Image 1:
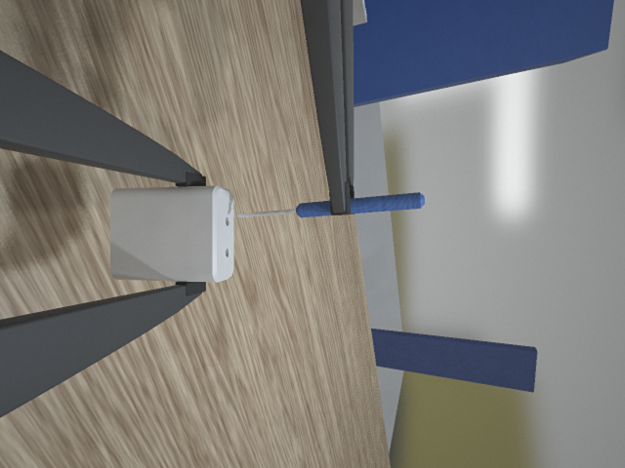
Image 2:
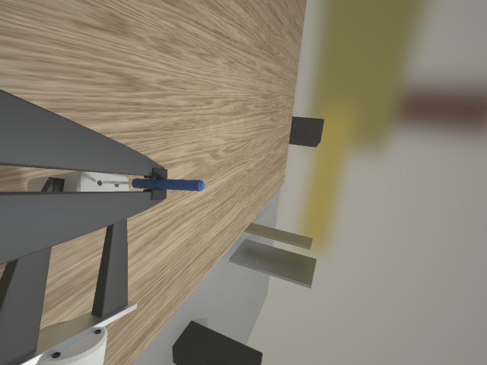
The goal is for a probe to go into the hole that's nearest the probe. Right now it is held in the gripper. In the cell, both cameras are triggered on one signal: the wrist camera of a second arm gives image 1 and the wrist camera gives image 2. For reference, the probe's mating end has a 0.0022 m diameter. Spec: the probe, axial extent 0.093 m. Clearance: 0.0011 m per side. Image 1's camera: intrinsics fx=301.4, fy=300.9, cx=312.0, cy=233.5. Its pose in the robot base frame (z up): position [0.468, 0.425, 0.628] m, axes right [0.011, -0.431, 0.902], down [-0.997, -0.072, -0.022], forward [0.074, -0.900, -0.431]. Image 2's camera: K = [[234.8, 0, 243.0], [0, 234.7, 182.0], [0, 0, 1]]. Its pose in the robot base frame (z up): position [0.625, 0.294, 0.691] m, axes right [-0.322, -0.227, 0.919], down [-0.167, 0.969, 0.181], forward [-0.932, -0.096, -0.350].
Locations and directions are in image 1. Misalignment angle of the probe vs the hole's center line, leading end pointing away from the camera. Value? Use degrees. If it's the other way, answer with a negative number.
8
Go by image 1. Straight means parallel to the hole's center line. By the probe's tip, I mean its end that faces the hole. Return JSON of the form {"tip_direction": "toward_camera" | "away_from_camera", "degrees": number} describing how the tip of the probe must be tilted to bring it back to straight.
{"tip_direction": "toward_camera", "degrees": 8}
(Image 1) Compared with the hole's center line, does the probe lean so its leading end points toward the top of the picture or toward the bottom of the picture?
down
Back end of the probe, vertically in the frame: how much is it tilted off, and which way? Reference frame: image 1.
4°, up
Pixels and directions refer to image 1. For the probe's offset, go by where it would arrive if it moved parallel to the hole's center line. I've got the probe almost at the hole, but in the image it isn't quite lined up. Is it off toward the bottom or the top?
top
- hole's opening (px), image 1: (227, 221)
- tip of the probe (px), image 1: (235, 216)
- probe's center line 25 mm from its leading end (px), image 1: (279, 212)
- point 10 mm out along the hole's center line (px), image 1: (245, 221)
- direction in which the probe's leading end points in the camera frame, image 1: [-0.96, 0.06, 0.29]
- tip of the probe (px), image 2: (101, 182)
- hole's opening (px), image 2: (100, 182)
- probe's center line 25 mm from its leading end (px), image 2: (124, 182)
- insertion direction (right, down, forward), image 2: [-0.95, 0.11, 0.31]
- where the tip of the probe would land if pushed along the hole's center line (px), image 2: (96, 182)
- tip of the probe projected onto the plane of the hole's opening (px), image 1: (227, 216)
